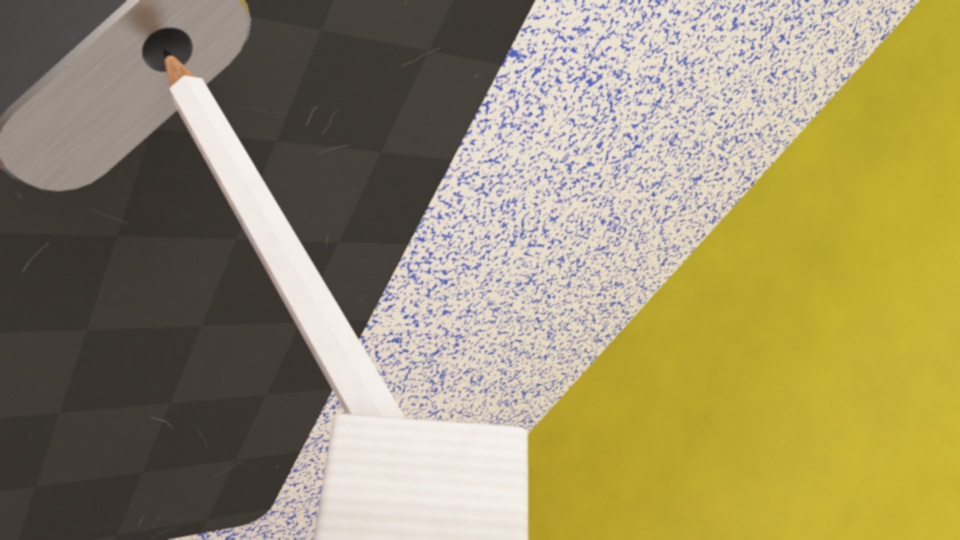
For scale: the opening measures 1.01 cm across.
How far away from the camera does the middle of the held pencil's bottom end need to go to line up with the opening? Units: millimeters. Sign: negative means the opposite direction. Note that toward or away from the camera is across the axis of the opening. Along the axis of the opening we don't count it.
0.2
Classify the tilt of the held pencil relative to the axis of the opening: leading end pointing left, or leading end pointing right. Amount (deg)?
0°
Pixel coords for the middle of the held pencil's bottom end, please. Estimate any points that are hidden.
x=164, y=50
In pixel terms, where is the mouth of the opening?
x=167, y=50
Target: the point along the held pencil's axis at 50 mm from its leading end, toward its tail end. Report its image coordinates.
x=255, y=209
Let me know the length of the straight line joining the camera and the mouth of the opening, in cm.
20.7 cm
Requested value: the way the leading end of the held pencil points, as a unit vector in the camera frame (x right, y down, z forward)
[-0.49, -0.66, 0.57]
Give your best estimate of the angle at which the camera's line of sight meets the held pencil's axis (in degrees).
35°
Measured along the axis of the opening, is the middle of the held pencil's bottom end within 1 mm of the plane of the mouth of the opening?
Yes
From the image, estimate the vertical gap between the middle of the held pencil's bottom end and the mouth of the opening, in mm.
0.1 mm
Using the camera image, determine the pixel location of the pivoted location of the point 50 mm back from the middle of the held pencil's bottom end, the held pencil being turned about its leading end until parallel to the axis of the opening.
x=255, y=209
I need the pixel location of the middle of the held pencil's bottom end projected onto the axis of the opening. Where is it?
x=167, y=50
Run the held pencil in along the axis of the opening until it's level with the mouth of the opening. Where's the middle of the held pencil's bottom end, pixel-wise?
x=164, y=50
